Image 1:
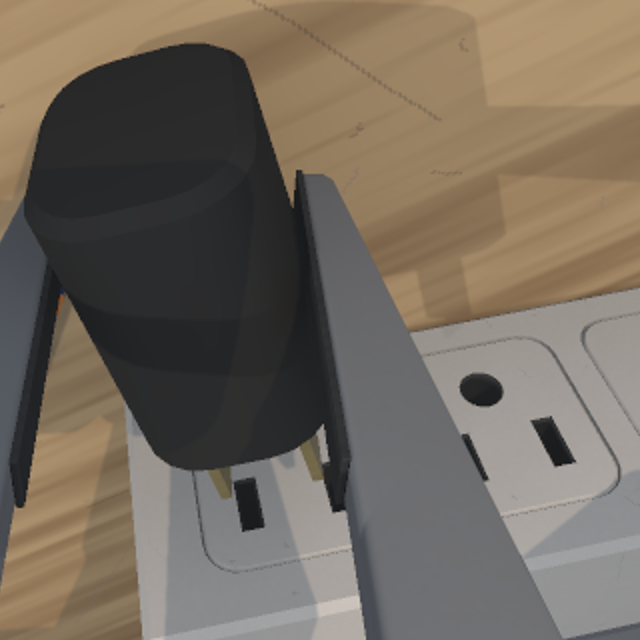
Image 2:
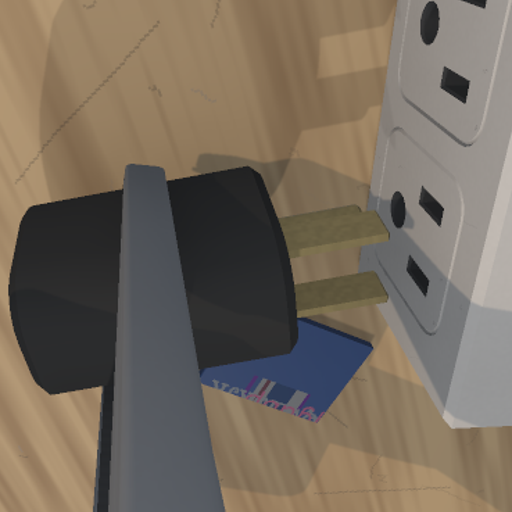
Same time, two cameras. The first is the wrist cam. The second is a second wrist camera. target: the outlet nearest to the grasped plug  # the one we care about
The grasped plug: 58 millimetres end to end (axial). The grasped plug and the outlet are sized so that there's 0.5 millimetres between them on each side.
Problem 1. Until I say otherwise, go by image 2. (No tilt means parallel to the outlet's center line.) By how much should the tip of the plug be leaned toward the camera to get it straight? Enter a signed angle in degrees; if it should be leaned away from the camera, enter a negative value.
-4.9°

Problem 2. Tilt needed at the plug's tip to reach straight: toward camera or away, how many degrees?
Away, 4.9°

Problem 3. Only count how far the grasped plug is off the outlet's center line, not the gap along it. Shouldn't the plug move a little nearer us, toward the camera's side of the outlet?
Yes

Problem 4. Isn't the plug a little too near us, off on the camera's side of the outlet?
No

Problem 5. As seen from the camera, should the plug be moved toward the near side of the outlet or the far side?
near

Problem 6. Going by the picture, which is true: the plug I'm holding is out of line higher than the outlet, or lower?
lower

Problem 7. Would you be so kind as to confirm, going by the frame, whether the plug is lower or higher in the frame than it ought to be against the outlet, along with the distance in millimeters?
Lower, 1.6 mm

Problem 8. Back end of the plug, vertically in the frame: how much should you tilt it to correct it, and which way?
8.4°, up
